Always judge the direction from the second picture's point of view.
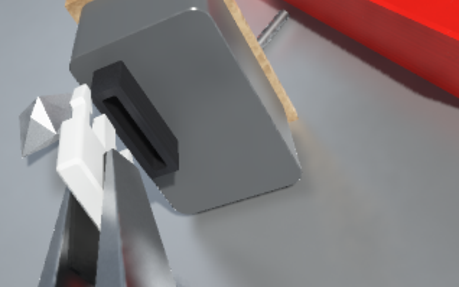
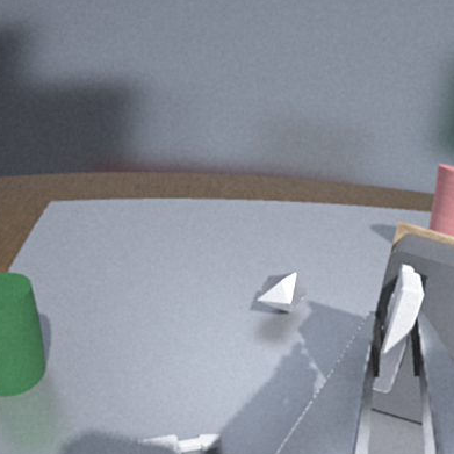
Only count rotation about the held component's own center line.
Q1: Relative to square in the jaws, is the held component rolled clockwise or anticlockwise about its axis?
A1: Clockwise
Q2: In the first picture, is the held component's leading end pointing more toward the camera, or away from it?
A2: Away
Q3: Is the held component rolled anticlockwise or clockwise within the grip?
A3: Clockwise
